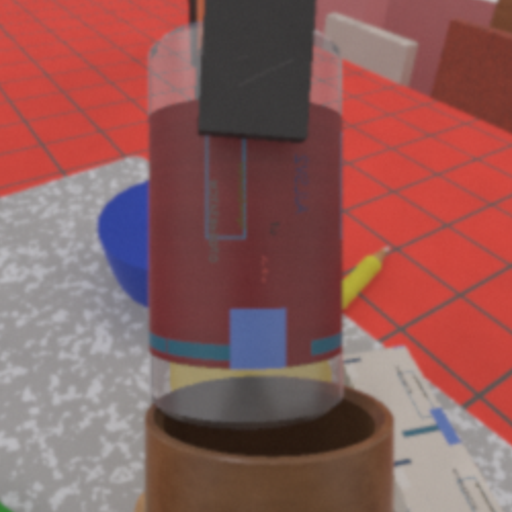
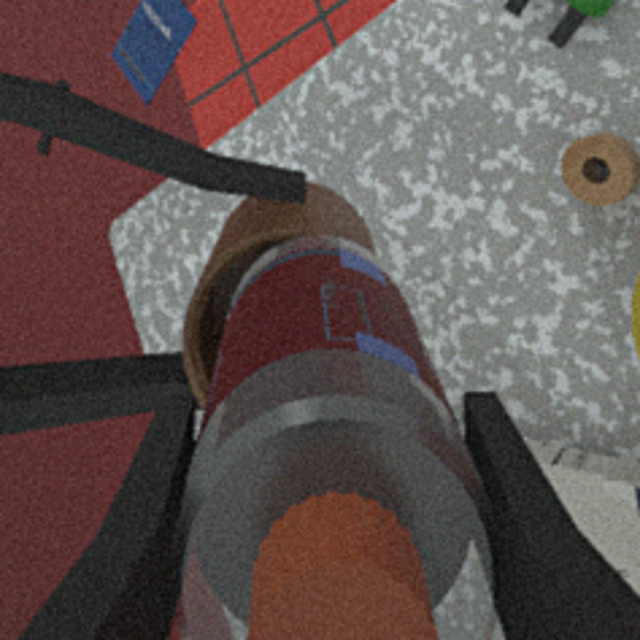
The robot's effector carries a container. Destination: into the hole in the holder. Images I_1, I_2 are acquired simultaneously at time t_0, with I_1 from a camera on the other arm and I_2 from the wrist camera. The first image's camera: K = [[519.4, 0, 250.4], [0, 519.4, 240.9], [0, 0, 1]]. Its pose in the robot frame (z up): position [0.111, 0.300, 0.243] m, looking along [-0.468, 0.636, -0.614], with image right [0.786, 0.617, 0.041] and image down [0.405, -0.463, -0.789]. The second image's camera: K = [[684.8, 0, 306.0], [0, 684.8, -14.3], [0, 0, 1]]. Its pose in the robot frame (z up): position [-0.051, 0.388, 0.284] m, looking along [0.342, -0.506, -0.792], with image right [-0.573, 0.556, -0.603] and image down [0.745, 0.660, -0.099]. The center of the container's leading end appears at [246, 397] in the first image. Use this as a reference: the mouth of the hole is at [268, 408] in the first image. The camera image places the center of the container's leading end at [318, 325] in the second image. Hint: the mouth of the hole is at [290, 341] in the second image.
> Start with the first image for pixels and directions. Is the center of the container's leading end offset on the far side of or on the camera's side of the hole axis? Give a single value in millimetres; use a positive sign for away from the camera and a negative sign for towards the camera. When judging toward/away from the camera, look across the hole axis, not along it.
+6
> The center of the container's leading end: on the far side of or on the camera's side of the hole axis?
Far side
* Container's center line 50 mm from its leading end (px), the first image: [245, 183]
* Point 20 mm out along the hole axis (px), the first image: [268, 318]
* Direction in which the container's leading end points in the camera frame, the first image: [0.00, 1.00, 0.00]
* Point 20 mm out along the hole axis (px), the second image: [288, 382]
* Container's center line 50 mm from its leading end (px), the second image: [327, 445]
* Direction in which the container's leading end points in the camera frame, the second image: [-0.01, 0.08, 1.00]
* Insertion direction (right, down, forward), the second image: [0.00, 0.08, 1.00]
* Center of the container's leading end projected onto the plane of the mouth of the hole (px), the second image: [318, 324]
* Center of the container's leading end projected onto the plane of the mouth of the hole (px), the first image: [246, 399]
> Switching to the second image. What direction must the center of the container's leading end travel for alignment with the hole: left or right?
Left
